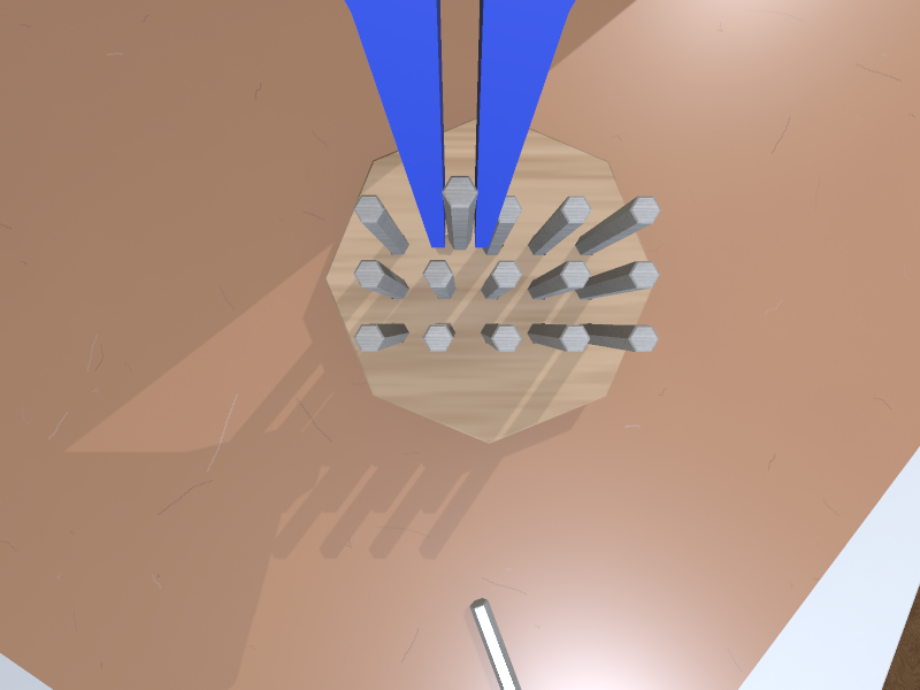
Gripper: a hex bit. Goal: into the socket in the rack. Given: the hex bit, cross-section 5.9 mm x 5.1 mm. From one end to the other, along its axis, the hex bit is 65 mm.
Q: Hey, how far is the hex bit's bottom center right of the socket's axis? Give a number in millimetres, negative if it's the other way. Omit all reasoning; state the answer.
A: 4.1
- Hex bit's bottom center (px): (460, 240)
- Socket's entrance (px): (444, 244)
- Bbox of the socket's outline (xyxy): [433, 234, 456, 255]
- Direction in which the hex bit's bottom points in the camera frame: [0.00, -0.04, 1.00]

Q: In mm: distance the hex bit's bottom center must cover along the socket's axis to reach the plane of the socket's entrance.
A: Hard to tell from nearly end-on: about 0 to 19 mm. A look from the side would help.
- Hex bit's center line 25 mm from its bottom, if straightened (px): (460, 226)
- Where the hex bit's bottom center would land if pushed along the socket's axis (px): (460, 244)
